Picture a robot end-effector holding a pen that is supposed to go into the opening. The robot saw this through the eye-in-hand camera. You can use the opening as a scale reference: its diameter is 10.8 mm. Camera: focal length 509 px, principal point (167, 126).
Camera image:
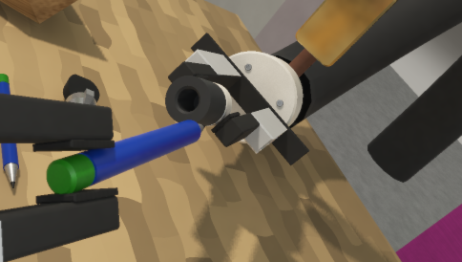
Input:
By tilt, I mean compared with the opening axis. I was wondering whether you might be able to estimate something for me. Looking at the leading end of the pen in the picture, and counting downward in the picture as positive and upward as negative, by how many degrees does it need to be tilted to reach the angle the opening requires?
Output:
+9°

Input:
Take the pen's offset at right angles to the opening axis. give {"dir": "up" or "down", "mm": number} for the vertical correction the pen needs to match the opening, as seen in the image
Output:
{"dir": "up", "mm": 11}

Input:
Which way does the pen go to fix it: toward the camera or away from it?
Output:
Away from the camera, 13 mm.
